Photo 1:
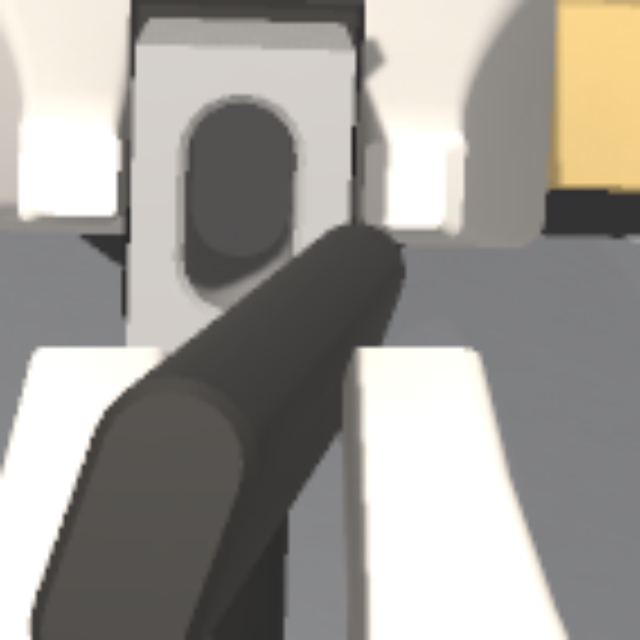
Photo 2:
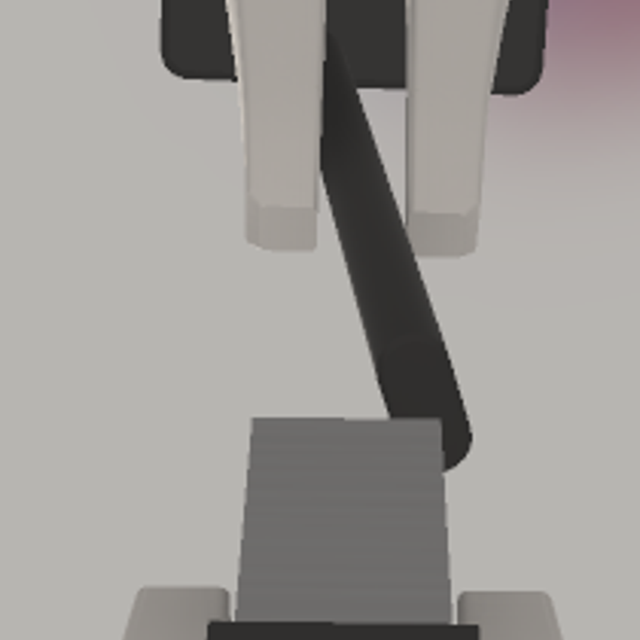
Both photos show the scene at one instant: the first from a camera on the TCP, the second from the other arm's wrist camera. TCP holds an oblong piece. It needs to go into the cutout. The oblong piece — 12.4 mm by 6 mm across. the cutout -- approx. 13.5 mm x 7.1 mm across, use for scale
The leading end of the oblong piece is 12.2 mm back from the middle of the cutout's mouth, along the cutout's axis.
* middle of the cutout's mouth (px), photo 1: [239, 209]
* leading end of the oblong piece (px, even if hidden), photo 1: [338, 321]
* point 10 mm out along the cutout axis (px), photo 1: [238, 226]
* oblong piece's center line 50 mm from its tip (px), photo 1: [257, 414]
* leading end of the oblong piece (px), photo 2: [425, 407]
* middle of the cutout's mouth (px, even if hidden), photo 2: [344, 539]
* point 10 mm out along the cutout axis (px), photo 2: [345, 477]
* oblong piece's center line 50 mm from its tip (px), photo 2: [362, 203]
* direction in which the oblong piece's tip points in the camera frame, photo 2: [0.09, 0.54, -0.84]
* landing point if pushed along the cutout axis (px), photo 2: [428, 478]
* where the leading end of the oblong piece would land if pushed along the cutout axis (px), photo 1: [334, 294]
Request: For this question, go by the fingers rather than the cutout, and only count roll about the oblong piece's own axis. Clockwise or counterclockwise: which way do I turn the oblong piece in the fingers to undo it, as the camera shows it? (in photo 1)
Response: counterclockwise
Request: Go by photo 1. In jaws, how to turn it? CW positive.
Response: -19.5°
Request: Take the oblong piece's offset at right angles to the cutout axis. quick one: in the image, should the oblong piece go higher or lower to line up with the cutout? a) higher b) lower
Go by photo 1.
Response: a
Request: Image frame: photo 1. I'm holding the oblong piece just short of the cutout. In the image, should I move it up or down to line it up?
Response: up
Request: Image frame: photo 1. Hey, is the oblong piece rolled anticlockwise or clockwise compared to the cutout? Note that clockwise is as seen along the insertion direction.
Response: clockwise
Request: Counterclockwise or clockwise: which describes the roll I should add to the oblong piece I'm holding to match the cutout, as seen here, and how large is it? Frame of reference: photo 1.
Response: Counterclockwise, 17.6°.
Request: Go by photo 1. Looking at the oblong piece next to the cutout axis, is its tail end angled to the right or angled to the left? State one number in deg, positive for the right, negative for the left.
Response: -5.6
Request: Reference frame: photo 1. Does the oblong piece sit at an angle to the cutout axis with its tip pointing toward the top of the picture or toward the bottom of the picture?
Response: down
